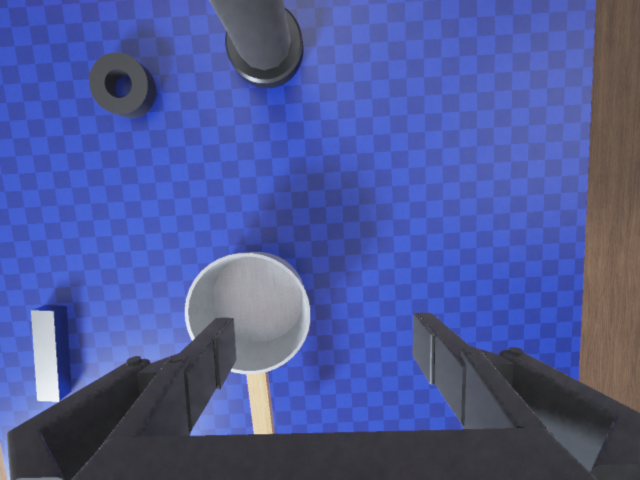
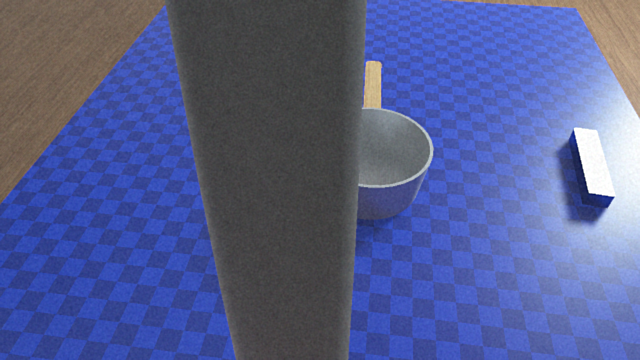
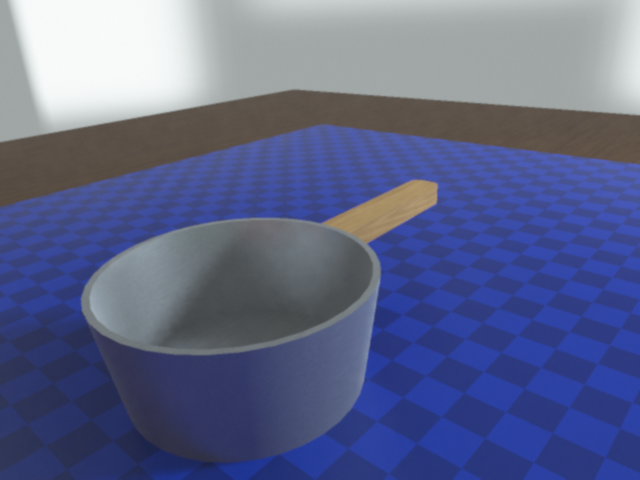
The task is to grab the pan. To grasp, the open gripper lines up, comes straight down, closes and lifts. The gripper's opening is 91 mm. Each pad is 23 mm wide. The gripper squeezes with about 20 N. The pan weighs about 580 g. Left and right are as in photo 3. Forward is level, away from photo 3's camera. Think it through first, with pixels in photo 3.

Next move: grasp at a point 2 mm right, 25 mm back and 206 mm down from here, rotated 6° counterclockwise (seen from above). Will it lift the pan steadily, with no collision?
Open fingertips: [4, 297] and [93, 352]
Their height above the table: 39 mm
Way in: a finger hits the pan at [82, 309].
Answer: No
